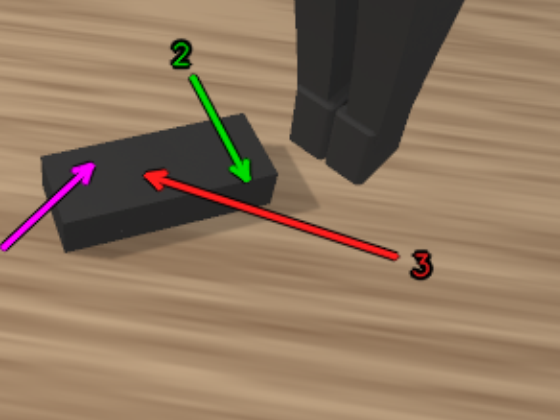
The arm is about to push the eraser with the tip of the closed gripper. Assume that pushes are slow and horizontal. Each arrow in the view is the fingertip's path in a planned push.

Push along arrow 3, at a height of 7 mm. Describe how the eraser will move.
It slides, and turns counterclockwise by about 25° (seen from above).
